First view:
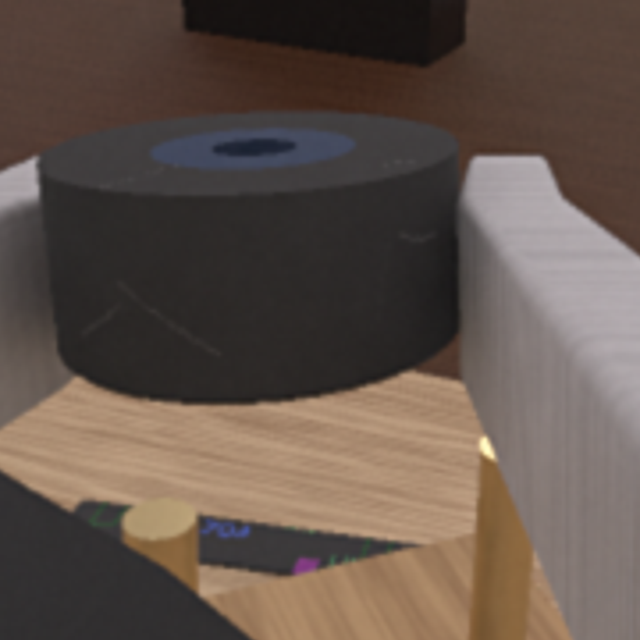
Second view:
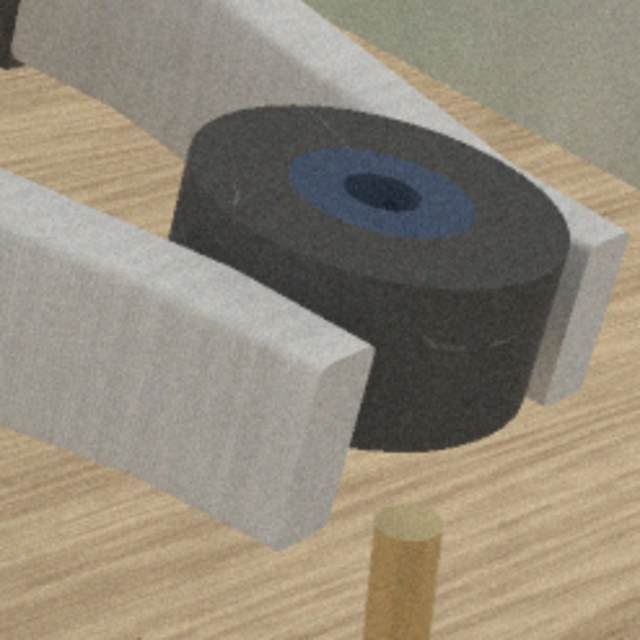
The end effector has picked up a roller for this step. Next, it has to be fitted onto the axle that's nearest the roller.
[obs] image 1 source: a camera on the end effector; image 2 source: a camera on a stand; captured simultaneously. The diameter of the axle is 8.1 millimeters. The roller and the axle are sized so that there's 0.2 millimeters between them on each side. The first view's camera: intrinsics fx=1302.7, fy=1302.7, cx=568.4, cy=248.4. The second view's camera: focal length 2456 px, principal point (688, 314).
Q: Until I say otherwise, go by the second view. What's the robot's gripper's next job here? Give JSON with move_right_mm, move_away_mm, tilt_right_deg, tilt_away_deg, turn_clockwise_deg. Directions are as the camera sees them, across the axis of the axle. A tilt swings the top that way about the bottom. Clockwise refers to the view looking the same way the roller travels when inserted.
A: {"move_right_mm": 9.6, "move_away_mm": 9.3, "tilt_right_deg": -8, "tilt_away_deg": 0, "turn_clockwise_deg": 0}
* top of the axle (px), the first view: (159, 518)
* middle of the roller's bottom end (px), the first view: (267, 332)
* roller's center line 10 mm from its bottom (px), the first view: (260, 240)
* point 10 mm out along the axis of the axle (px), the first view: (156, 443)
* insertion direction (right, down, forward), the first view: [-0.08, 0.92, 0.39]
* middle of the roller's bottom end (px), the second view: (340, 353)
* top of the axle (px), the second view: (409, 522)
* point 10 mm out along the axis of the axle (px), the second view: (417, 448)
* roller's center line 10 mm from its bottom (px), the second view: (361, 272)
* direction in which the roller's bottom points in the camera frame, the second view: [-0.29, 0.86, 0.42]
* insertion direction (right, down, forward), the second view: [-0.14, 0.89, 0.44]
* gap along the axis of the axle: 26 mm
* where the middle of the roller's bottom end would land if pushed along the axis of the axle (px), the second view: (321, 558)
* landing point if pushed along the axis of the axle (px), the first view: (268, 541)
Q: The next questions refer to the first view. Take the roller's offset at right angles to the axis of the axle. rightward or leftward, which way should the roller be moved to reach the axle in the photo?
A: leftward
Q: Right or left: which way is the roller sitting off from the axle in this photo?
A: right
